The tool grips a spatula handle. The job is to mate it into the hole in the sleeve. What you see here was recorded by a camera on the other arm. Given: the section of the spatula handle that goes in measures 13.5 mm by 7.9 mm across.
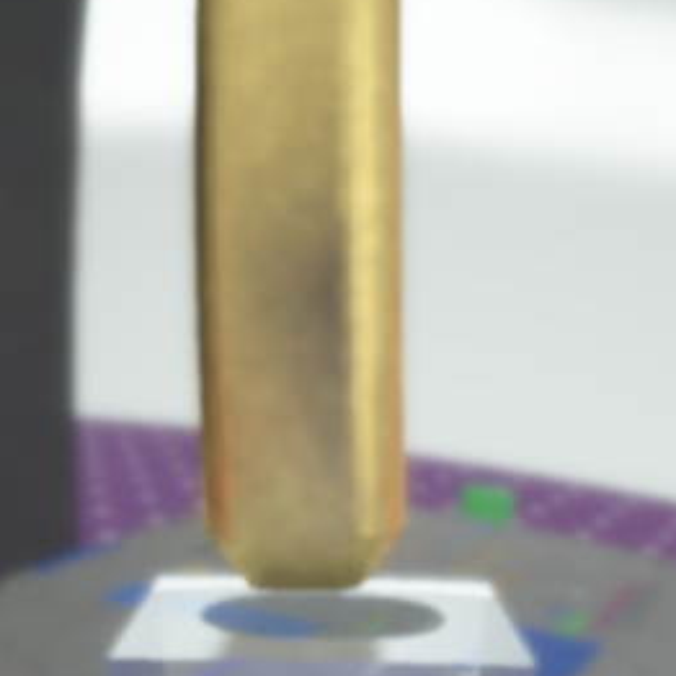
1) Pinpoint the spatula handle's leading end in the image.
(306, 582)
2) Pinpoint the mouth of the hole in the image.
(323, 614)
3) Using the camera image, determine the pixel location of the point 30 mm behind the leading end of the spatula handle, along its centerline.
(297, 135)
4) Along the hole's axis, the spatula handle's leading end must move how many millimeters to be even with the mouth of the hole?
1.2 mm
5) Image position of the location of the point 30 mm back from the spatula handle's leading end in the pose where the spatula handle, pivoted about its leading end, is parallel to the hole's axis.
(325, 135)
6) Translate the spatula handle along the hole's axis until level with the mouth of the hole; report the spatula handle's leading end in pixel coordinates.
(306, 599)
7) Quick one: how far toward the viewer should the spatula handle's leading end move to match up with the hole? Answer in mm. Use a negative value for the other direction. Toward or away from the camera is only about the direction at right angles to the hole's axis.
3.6
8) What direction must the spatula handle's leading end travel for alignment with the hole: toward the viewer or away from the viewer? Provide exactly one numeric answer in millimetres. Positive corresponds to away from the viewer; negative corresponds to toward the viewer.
-3.6
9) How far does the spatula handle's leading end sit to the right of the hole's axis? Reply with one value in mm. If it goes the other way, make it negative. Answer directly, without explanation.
-1.1
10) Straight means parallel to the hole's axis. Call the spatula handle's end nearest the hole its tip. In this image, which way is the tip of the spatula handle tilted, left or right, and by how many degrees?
Right, 3 degrees
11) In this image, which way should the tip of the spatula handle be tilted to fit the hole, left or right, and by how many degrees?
Left, 3 degrees
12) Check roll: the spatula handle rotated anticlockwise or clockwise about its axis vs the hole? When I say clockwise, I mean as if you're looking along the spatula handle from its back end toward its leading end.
clockwise
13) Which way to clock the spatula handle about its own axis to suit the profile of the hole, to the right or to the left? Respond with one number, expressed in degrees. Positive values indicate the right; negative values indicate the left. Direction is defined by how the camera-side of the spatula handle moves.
11
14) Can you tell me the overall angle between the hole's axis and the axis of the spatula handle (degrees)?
3°
